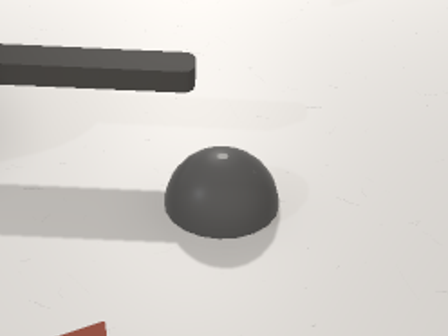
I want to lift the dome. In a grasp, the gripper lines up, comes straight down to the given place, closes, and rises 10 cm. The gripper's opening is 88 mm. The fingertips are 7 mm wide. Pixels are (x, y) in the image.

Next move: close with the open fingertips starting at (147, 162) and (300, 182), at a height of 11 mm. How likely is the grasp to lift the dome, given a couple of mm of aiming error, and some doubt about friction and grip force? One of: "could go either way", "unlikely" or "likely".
could go either way
